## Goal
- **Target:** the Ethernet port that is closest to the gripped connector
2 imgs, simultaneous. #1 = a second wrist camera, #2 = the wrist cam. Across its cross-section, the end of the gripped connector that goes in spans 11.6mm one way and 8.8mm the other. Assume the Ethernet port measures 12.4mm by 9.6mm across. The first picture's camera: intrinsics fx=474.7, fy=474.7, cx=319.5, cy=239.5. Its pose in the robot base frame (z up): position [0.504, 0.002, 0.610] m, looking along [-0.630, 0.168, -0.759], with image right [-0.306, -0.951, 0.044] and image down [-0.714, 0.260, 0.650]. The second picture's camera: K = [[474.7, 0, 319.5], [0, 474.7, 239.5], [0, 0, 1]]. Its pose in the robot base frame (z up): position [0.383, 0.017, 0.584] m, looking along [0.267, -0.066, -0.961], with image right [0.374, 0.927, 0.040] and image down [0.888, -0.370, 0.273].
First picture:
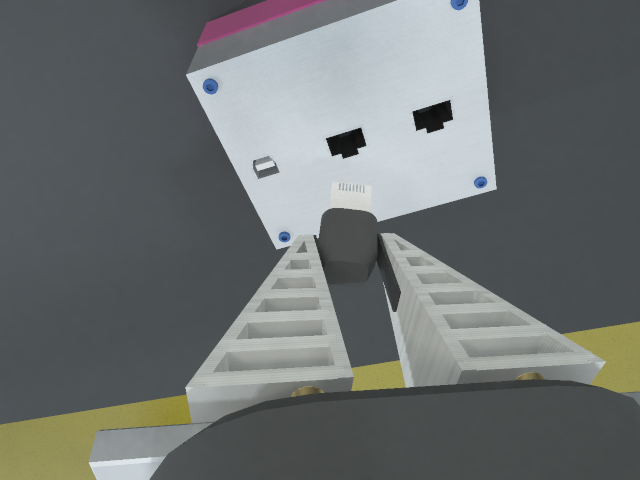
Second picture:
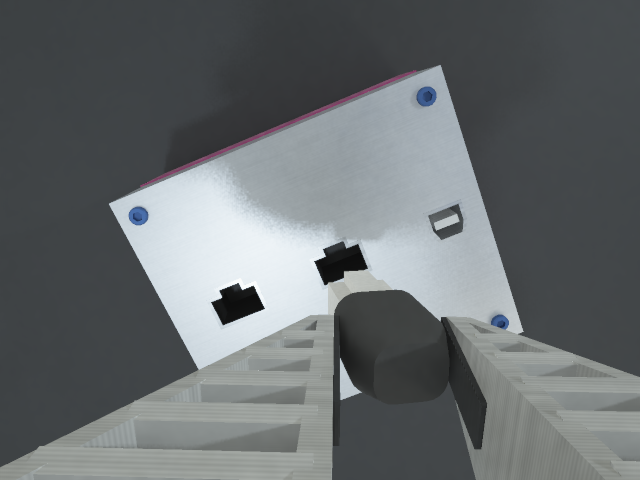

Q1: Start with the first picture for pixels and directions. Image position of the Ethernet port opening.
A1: [346, 142]
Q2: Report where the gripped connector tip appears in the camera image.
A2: [350, 192]
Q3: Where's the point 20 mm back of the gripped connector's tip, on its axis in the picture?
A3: [347, 237]
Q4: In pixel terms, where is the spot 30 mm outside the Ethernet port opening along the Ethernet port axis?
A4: [355, 193]
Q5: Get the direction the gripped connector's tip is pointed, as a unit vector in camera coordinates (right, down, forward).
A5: [0.09, -0.68, 0.72]
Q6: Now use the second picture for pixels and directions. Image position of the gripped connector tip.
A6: [355, 296]
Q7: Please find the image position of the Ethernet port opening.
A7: [341, 264]
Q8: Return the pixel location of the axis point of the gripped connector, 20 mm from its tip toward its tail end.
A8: [383, 335]
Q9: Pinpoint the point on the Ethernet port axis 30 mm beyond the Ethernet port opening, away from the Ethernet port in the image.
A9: [353, 313]
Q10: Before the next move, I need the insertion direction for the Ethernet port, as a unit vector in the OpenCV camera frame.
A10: [-0.04, -0.27, 0.96]
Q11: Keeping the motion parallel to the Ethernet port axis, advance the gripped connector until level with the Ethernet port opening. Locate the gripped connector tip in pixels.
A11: [344, 257]
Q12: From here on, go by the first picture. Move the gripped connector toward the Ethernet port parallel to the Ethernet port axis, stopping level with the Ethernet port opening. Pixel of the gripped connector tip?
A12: [343, 147]
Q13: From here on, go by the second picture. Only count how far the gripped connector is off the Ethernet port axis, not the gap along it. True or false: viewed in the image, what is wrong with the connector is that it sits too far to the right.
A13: True
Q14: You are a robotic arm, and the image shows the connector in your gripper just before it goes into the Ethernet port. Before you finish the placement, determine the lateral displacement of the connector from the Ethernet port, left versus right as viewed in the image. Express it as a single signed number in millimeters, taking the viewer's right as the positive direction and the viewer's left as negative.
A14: +1 mm
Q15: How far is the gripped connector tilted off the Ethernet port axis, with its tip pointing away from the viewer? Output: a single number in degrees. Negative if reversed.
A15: 1
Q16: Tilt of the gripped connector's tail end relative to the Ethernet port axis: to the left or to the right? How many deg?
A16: 8 degrees right
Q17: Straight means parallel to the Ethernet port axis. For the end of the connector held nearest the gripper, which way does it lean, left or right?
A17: right
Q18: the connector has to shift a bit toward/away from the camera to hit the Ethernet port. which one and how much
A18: away, 2 mm
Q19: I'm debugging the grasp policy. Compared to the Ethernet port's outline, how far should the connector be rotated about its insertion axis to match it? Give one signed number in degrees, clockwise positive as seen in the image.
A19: -22°
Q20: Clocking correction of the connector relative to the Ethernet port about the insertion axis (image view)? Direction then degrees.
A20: CCW 22 deg
